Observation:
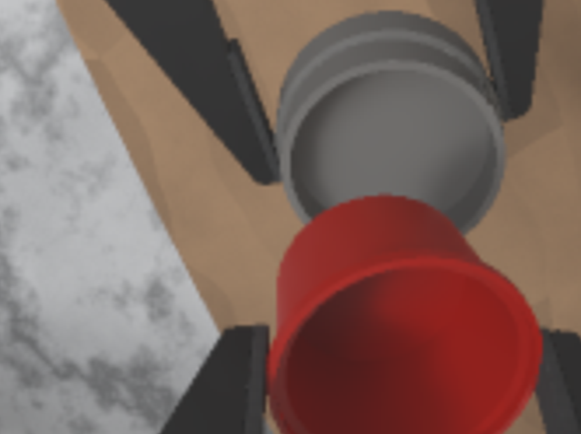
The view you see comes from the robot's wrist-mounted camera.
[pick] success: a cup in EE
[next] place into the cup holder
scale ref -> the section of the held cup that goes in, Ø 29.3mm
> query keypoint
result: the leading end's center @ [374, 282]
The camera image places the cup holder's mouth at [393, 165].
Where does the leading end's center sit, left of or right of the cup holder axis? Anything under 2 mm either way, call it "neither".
left
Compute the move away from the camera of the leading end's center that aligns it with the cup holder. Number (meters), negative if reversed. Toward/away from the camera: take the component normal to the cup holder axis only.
0.001
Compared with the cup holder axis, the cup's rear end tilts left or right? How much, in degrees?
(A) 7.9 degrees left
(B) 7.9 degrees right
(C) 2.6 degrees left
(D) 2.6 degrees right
B
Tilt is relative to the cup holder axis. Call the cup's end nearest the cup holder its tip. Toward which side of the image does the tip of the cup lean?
Left
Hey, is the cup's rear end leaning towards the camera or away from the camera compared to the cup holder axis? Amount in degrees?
towards, 1.6 degrees
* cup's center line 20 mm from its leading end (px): [402, 361]
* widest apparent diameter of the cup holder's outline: 207 px
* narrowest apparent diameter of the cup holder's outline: 183 px
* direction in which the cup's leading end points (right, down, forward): [-0.14, -0.36, 0.92]
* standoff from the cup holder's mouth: 0.038 m
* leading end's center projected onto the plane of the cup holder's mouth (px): [364, 165]
